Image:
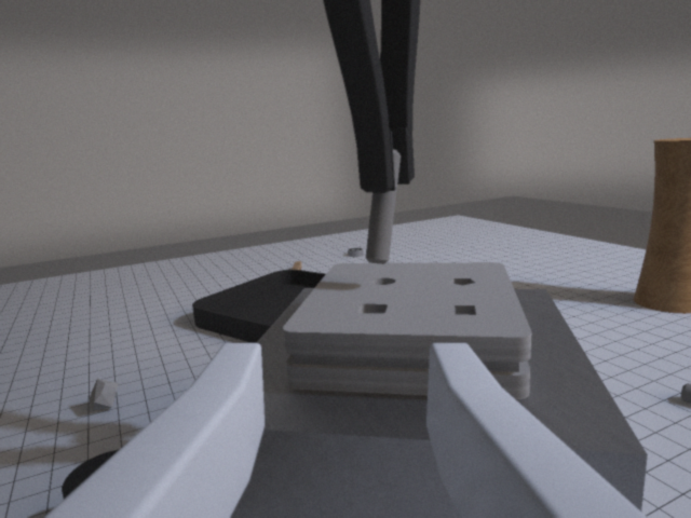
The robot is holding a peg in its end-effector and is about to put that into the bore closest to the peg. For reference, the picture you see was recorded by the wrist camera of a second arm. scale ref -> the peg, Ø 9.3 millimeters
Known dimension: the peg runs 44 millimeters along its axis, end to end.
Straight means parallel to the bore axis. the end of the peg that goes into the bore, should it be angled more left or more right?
right
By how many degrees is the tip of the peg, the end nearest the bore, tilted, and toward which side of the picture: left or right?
9° to the left
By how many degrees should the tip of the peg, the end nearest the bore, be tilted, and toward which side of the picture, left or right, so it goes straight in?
9° to the right
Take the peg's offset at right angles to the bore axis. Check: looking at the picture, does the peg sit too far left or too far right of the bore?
Too far left
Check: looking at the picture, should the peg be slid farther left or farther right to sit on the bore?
Farther right
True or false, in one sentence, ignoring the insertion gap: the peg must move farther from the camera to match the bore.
True, it must move farther from the camera.
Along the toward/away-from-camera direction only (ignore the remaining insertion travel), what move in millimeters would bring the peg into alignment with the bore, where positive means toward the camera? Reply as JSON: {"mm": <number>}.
{"mm": -6.9}
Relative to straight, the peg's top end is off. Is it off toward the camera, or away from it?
away
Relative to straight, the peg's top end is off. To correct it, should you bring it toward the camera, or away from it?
toward
